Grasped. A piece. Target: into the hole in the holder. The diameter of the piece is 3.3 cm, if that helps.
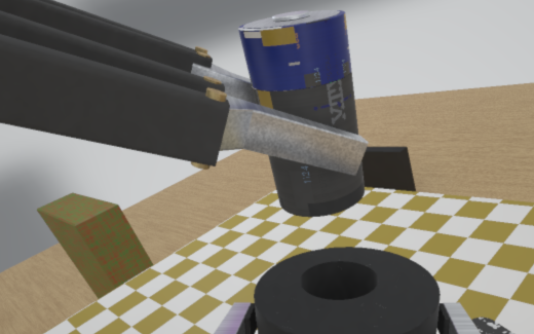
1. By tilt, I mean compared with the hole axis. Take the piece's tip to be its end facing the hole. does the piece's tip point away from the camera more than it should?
yes
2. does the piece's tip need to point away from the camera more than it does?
no
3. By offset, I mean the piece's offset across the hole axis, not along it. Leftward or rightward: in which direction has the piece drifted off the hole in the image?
Leftward
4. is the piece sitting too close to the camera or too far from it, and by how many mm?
too close to the camera, 5.5 mm
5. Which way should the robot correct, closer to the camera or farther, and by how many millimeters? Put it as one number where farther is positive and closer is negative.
+5.5 mm
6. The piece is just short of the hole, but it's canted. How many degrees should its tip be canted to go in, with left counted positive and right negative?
+7°
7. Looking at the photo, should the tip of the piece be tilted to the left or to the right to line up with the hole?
To the left.
